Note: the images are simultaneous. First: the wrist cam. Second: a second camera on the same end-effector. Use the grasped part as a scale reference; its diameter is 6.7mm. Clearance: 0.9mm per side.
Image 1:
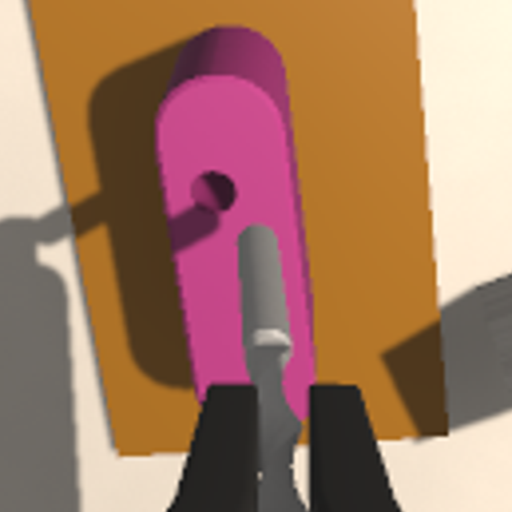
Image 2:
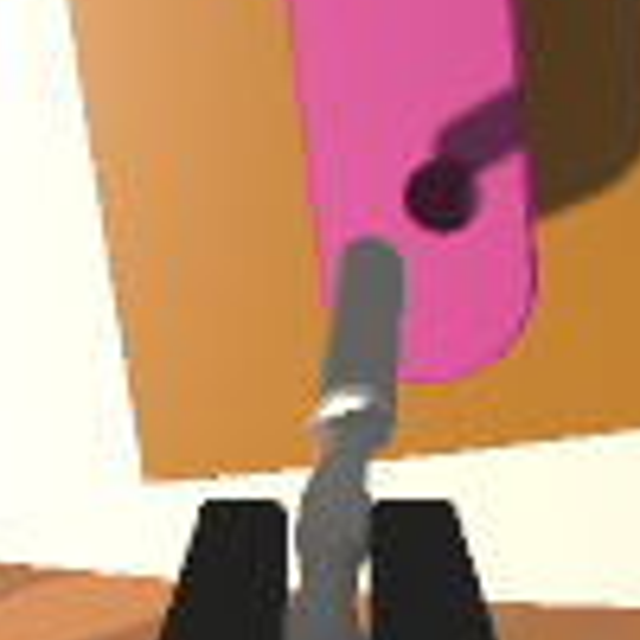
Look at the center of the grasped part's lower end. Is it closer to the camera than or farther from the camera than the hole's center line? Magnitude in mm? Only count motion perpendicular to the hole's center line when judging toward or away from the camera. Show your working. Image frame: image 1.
Image 1: leading end at (256, 240), hole at (212, 193)
Image 2: leading end at (369, 266), hole at (443, 196)
Let g be the gap along the axis, d the offset away from image 1's camera, and s the offset to the right in image 1
s ≈ 8.7 mm
In image 1 it looks 6.5 mm out along the axis: 0.42 g + 0.91 d - 0.05 s = 6.5
In image 2 it looks 5.0 mm out along the axis: 0.36 g - 0.87 d - 0.34 s = 5.0
Solving: g = 19.2 mm, d = -1.2 mm
Answer: Closer, 1.2 mm
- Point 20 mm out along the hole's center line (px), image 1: (204, 242)
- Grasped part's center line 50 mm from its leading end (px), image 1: (275, 426)
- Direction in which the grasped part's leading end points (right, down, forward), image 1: [0.00, -0.31, 0.95]
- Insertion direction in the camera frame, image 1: [0.08, -0.32, 0.95]
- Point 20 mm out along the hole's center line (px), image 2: (460, 267)
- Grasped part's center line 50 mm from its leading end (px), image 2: (341, 529)
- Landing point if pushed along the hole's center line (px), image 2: (362, 198)
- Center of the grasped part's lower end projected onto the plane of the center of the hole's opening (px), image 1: (260, 193)
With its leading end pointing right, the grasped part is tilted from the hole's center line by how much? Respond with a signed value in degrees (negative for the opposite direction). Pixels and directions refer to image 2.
4
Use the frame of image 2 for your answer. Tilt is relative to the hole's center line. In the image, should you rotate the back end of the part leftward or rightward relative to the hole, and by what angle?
Rightward, 4°
